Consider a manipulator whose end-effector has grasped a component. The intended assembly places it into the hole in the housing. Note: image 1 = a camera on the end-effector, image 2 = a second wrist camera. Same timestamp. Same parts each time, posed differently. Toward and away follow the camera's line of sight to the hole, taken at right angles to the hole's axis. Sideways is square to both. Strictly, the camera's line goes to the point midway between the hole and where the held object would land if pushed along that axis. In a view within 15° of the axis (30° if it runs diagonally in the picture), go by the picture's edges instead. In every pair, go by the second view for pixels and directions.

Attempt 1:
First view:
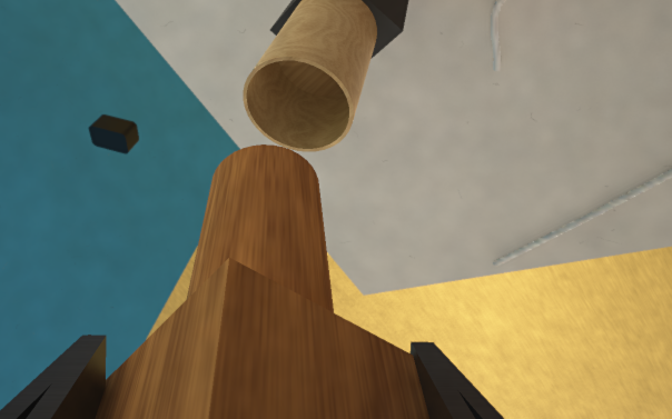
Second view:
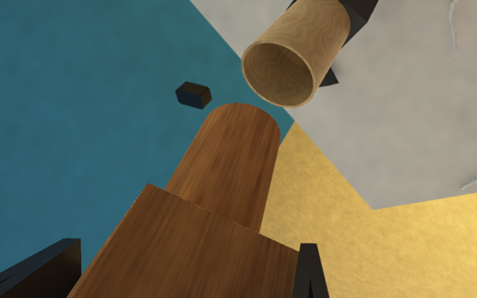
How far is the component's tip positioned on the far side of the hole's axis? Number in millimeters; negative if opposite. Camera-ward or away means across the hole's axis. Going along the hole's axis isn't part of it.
4.2

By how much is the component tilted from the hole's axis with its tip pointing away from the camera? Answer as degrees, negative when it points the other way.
15.3

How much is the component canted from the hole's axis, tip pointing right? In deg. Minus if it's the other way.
-10.3
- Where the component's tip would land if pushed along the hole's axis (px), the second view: (278, 85)
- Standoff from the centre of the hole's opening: 31.5 mm

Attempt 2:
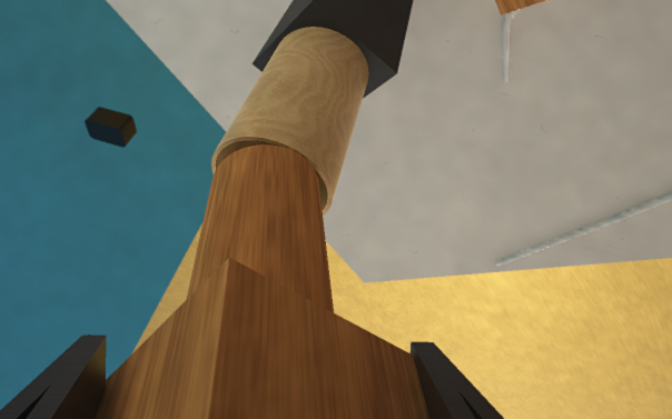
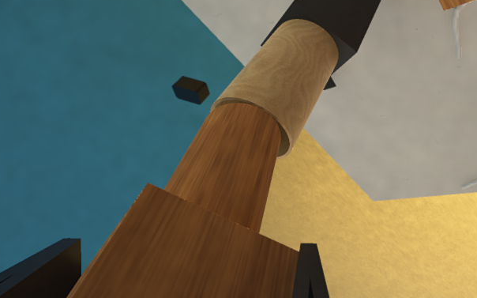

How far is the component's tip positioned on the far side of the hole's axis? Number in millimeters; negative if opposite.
-5.1

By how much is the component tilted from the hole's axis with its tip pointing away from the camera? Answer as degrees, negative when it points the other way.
20.4

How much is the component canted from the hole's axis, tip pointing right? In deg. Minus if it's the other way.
-9.2
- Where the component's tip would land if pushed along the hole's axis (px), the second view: (250, 122)
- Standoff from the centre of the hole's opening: 5.2 mm

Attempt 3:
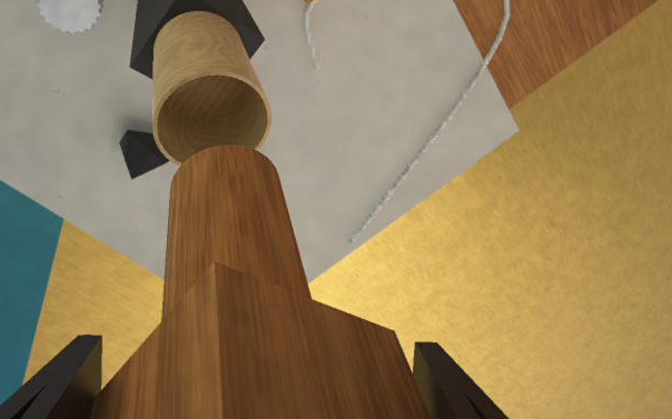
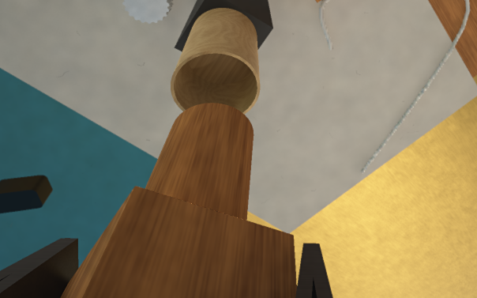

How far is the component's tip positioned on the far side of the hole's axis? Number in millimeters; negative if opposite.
4.4

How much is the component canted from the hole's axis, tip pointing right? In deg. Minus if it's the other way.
3.7
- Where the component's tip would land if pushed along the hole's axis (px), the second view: (219, 97)
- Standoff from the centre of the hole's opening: 25.1 mm
